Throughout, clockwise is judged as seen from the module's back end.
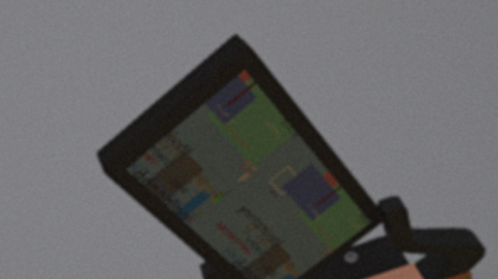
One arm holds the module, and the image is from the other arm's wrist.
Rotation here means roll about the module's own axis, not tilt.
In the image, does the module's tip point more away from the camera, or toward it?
toward
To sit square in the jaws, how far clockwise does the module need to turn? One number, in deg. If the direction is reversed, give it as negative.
-10.5
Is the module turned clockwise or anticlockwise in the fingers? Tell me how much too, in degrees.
clockwise, 10.5 degrees
